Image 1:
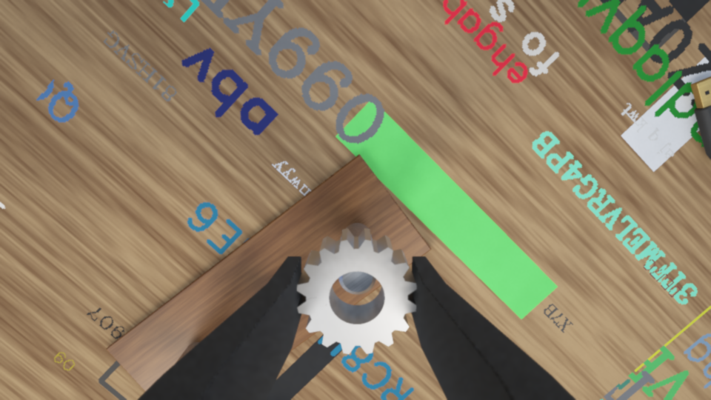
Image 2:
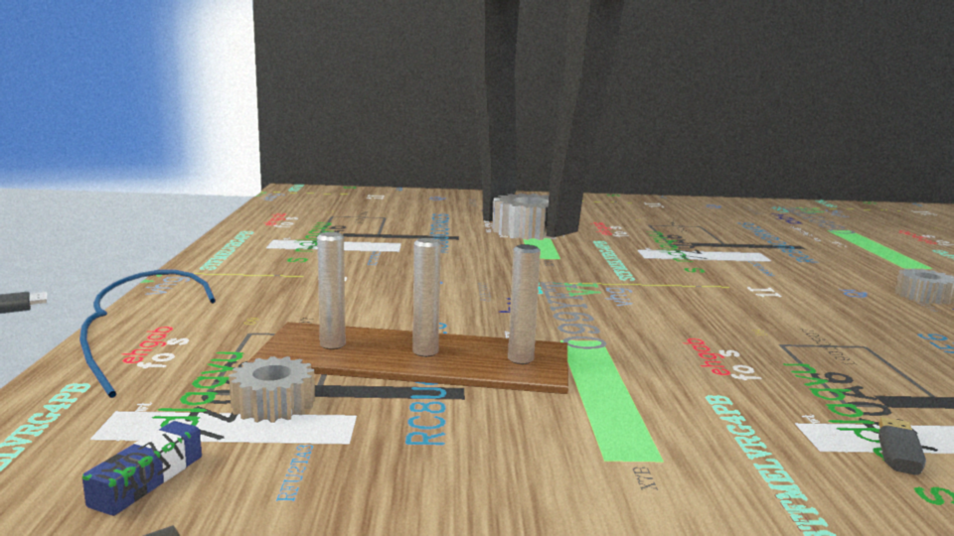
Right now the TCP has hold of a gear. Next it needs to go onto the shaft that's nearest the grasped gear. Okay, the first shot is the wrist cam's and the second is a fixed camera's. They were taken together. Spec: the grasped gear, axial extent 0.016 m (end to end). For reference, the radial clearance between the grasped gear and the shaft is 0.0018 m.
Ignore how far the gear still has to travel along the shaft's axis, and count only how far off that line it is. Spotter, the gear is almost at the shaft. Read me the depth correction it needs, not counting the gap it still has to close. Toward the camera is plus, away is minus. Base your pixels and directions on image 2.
+1 mm
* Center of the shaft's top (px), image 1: [357, 277]
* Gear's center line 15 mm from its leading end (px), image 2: [531, 201]
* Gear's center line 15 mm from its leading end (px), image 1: [356, 297]

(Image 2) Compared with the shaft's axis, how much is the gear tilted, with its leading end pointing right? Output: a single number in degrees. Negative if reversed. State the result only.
0
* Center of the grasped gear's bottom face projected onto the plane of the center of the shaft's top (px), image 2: [528, 246]
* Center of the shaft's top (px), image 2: [527, 246]

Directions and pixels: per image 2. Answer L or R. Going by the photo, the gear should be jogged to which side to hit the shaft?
L

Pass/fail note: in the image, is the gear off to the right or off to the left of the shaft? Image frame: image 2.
Off to the right
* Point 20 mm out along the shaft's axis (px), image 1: [357, 298]
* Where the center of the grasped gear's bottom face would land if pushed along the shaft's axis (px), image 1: [356, 273]
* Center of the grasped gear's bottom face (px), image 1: [356, 281]
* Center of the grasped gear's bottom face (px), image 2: [529, 231]
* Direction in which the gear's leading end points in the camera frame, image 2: [-0.04, 0.96, 0.28]
